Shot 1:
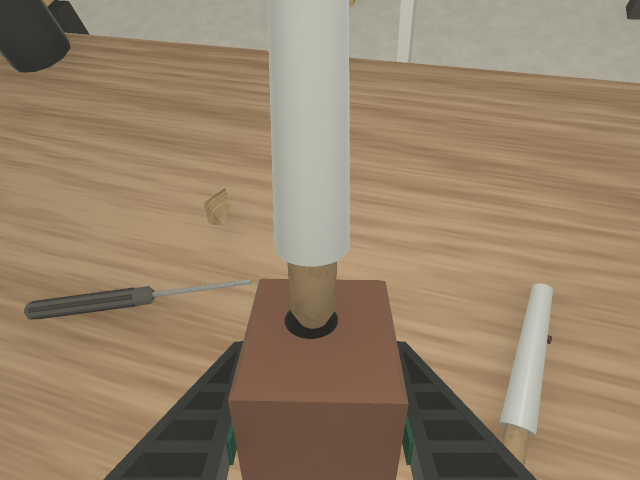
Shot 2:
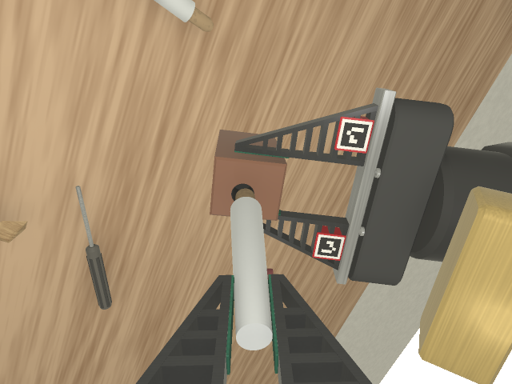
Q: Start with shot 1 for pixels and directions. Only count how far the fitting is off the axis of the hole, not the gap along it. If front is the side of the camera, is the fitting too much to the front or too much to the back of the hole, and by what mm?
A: Too much to the front, 1 mm.
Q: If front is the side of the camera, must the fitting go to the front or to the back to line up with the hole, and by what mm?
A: To the back, 1 mm.
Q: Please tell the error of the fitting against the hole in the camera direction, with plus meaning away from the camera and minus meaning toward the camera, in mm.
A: -1 mm
